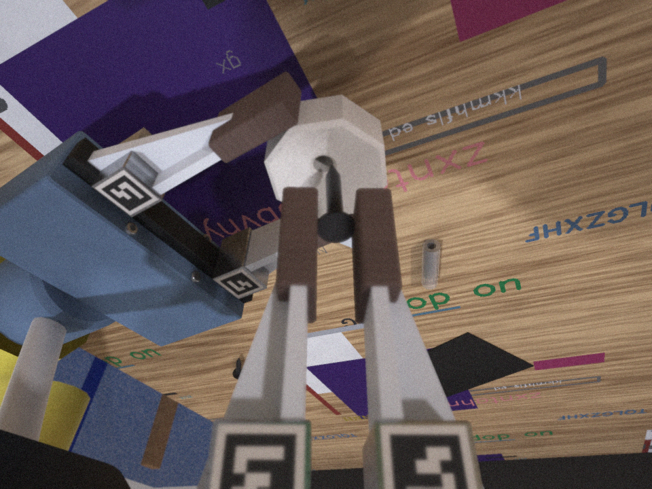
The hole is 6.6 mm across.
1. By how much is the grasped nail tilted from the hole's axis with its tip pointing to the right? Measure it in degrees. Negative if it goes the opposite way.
-1

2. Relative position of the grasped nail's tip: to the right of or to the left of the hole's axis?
Right

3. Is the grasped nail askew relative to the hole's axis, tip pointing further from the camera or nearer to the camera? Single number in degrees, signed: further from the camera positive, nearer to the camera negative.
5

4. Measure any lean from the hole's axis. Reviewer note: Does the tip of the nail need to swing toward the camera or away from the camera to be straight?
The tip needs to swing 5° toward the camera.

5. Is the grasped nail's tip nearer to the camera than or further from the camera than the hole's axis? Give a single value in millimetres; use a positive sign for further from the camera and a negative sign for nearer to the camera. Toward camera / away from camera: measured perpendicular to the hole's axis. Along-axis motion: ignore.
-2.3
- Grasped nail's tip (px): (332, 165)
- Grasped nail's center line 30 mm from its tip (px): (335, 226)
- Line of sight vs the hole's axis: 37°
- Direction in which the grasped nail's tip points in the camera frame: [-0.02, -0.66, 0.75]
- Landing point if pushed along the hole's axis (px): (332, 160)
